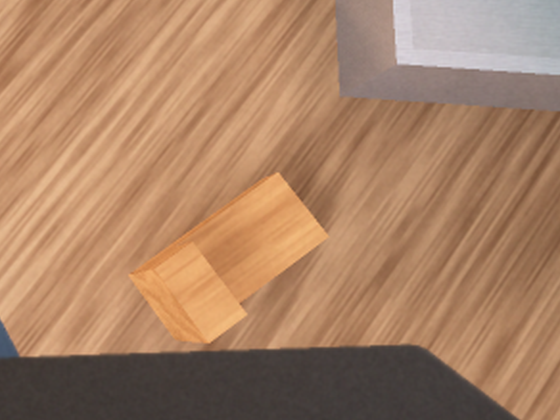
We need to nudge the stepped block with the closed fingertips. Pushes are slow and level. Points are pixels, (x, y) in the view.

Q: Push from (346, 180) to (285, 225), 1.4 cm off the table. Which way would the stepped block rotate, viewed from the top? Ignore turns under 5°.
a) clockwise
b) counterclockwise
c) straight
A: c
